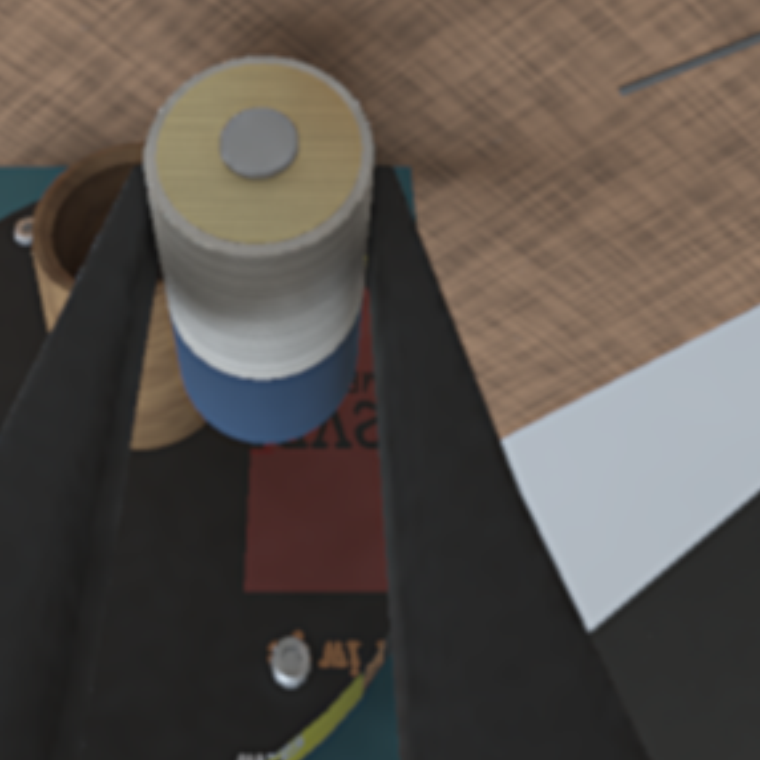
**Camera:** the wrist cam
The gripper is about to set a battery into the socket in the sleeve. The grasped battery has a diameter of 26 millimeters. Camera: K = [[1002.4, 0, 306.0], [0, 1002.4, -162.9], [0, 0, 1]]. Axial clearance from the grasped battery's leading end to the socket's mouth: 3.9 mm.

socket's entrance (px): [132, 215]
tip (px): [268, 345]
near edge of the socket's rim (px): [133, 284]
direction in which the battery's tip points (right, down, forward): [0.00, 0.77, 0.63]
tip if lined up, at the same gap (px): [130, 199]
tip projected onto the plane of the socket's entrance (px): [269, 362]

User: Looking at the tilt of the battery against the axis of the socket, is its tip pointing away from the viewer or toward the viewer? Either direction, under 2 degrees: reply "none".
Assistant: away

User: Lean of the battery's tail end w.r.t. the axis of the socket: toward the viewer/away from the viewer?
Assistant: toward

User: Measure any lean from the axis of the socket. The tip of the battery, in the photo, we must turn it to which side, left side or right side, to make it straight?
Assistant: left

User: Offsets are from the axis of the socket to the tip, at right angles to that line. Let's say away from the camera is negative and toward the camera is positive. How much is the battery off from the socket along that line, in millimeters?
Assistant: +30.0 mm
